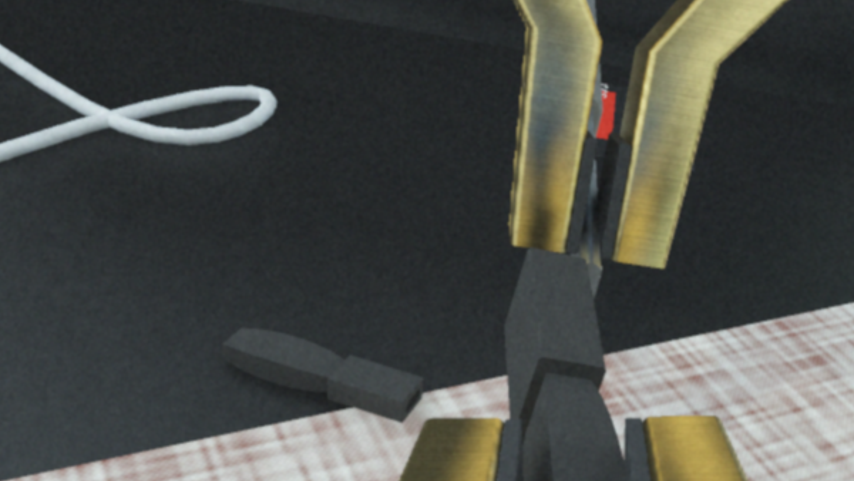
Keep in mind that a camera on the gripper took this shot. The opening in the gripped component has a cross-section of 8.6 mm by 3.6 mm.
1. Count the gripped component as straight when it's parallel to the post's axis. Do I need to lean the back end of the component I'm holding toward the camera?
Yes.
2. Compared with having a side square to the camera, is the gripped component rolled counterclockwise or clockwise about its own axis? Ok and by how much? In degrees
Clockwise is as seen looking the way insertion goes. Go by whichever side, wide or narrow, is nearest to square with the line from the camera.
20.7° clockwise
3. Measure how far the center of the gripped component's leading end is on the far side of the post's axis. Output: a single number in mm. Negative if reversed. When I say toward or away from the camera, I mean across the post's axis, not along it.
-4.4
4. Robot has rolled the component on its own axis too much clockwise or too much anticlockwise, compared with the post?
clockwise
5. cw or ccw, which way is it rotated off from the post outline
cw
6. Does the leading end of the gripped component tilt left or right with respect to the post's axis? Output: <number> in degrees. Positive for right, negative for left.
-4.6
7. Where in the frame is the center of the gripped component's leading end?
(544, 293)
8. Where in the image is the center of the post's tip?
(586, 288)
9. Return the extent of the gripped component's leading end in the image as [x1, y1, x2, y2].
[503, 245, 587, 337]
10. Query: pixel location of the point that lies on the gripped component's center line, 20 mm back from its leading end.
(556, 392)
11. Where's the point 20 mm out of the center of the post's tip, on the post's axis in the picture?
(588, 374)
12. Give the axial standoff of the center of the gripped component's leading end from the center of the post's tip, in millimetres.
8.5
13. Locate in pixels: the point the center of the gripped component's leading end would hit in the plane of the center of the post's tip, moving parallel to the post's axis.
(545, 260)
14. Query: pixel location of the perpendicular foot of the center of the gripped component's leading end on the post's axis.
(587, 322)
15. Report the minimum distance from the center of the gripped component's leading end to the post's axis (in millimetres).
6.9
